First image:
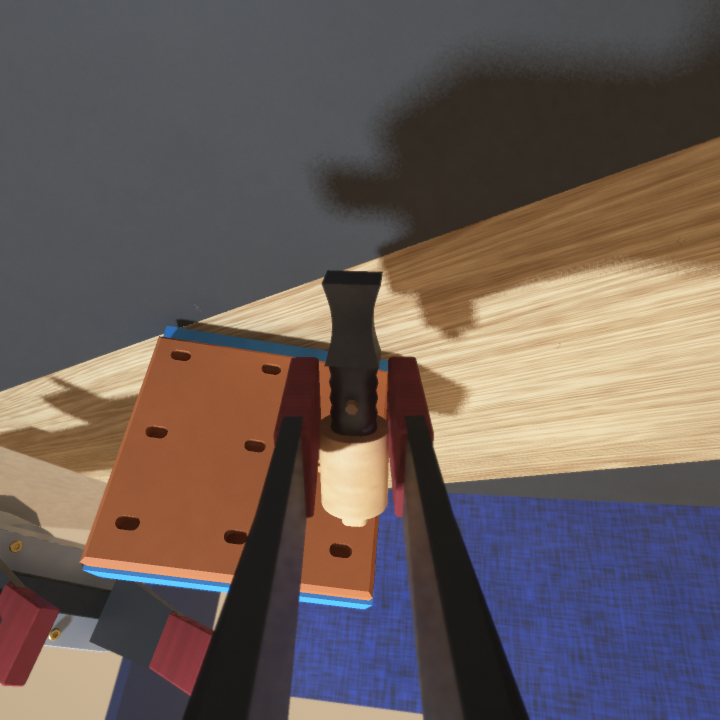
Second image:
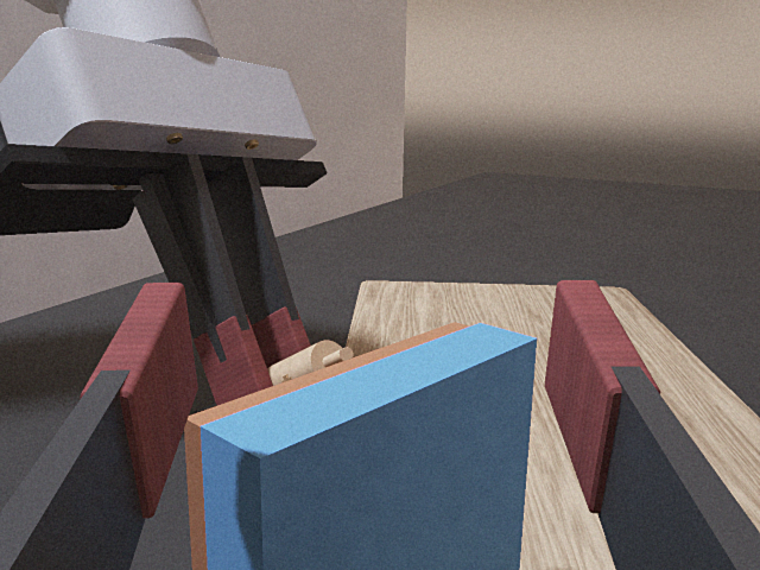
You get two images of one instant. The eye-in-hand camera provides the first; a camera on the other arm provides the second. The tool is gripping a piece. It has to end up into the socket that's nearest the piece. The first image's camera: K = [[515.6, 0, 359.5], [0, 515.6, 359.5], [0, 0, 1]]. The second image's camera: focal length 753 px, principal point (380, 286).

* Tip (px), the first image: (354, 521)
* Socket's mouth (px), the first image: (340, 550)
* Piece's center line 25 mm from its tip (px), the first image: (354, 445)
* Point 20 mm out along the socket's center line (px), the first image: (348, 538)
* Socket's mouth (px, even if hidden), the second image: (422, 372)
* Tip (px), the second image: (346, 353)
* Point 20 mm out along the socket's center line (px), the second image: (370, 354)
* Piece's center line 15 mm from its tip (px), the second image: (312, 369)
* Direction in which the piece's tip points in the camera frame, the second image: [0.73, -0.39, -0.56]
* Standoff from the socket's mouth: 30.2 mm
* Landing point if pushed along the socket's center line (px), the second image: (423, 381)
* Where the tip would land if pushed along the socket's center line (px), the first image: (342, 541)
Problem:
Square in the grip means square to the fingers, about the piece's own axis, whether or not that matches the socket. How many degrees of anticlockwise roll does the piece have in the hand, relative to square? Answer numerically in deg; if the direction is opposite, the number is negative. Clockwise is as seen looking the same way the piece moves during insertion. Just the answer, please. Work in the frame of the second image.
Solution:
-5.6
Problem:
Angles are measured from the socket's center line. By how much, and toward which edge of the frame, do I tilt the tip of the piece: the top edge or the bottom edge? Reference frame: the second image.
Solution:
33.3° toward the bottom edge
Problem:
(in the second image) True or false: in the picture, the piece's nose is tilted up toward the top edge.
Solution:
True
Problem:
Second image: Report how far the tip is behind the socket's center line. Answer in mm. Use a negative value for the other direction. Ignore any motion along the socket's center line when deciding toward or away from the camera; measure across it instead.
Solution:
1.4
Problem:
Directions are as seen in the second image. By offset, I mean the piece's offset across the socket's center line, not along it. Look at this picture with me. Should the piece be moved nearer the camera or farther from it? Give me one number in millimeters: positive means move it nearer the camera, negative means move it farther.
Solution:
+1.4 mm
